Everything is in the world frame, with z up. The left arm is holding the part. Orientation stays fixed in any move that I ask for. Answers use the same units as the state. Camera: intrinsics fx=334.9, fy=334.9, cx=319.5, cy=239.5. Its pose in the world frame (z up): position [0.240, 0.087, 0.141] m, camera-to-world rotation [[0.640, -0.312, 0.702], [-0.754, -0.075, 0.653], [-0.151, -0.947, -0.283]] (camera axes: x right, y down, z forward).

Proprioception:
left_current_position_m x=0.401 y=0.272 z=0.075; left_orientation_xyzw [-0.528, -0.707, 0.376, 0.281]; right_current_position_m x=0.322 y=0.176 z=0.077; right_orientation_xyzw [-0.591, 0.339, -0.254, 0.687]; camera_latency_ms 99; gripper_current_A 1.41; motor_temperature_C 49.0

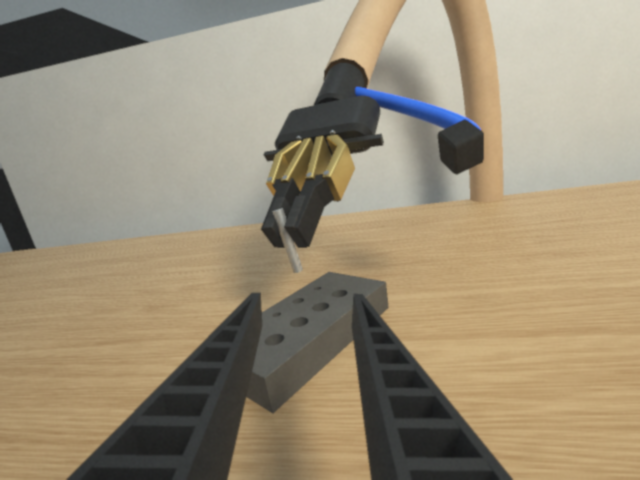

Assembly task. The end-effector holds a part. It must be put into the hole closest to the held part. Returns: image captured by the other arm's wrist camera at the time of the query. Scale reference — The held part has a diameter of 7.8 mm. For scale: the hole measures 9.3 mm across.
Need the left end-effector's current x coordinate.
0.401
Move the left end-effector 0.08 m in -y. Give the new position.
x=0.401 y=0.192 z=0.075
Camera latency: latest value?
99 ms
